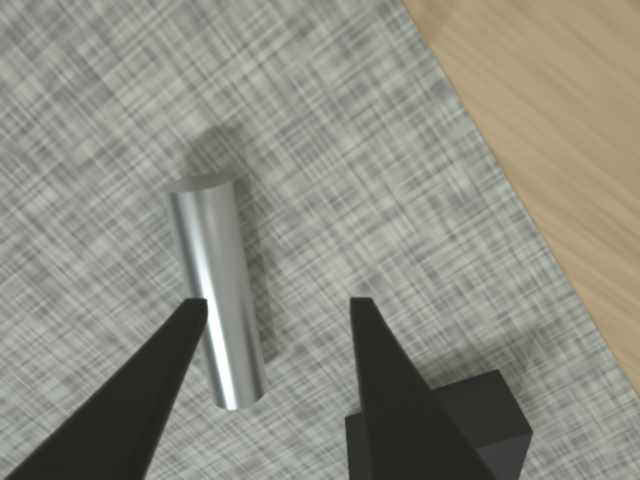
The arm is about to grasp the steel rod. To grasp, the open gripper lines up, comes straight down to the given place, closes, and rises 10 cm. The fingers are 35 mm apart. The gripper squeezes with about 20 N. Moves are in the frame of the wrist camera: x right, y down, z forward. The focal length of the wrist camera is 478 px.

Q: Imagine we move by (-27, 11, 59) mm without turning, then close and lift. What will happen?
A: The fingers miss it, and close on air.

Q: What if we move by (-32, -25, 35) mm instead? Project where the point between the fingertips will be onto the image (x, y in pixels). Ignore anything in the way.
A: (189, 213)

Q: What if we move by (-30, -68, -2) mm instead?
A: (157, 27)
